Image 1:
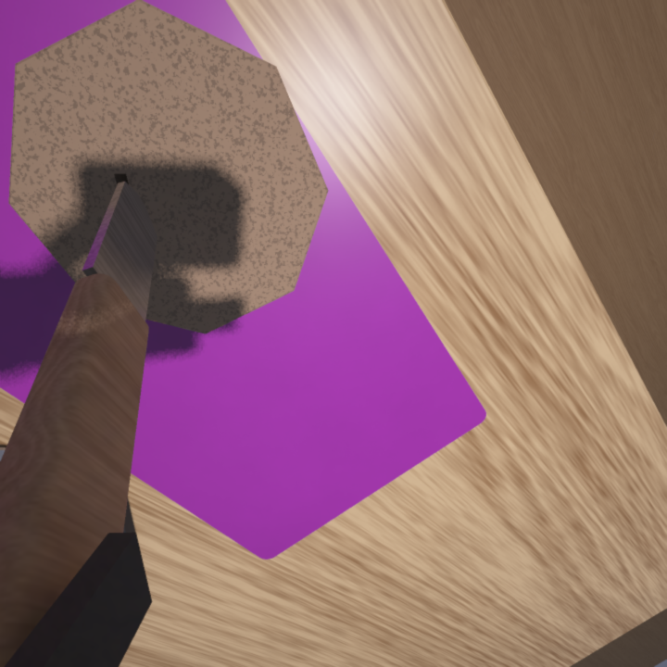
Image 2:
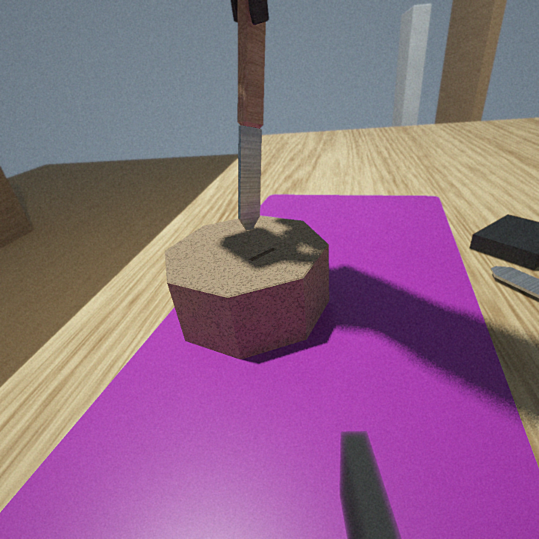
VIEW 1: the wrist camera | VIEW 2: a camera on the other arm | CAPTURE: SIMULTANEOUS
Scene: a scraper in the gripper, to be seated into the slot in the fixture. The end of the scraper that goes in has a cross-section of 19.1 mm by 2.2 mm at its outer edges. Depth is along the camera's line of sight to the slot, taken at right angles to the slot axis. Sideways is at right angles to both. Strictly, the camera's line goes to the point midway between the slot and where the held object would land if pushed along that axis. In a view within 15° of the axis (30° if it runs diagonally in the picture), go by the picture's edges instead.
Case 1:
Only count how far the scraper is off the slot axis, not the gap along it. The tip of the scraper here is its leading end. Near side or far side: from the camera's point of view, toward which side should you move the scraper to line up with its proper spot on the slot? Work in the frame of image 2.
Near side
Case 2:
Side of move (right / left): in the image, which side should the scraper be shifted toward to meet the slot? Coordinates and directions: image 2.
Right
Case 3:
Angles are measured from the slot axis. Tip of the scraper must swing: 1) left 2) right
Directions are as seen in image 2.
2
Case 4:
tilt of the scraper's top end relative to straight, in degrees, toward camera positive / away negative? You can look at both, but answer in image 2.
-14°
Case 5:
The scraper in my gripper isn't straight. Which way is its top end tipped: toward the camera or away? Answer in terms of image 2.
Away from the camera.
